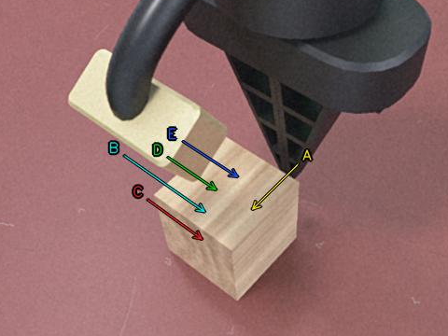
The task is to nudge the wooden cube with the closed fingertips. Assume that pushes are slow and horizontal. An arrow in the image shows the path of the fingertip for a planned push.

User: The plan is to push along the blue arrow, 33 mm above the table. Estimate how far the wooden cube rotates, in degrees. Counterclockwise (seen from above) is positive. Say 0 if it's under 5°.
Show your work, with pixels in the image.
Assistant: The push goes from (182, 141) to (237, 176).
In the image, it goes mostly right.
The center of mass is at (230, 217). Projected to the push's height, it's at (229, 209).
The push's line passes above the center of mass.
Pushing right, above the center of mass, turns it clockwise.
Answer: -23
